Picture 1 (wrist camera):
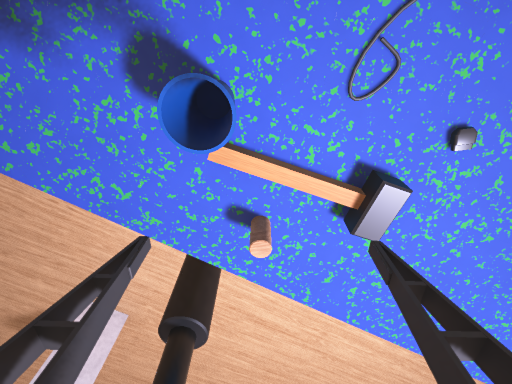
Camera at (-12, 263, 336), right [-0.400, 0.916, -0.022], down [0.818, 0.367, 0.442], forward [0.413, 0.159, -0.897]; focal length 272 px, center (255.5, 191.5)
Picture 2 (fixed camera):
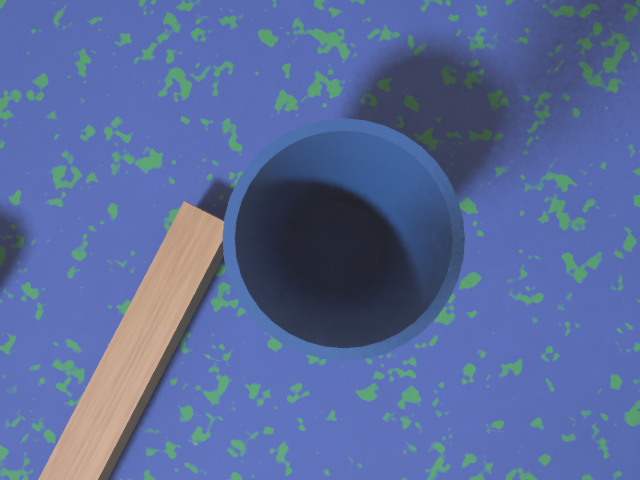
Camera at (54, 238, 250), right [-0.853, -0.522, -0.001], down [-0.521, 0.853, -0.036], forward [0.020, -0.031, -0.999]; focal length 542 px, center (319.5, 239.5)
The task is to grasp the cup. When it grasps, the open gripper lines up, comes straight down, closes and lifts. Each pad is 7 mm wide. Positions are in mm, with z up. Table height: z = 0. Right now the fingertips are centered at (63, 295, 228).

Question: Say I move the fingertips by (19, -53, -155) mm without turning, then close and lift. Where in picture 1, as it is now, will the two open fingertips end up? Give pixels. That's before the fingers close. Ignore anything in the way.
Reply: (151, 143) and (258, 145)

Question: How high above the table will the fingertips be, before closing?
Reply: 72 mm

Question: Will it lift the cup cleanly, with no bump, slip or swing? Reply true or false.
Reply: false

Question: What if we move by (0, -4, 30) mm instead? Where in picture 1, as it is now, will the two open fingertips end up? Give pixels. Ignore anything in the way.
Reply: (111, 285) and (387, 291)

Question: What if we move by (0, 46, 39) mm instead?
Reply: (229, 343) and (507, 350)

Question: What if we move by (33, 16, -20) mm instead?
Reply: (174, 270) and (349, 274)

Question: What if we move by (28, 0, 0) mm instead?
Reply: (137, 280) and (338, 285)
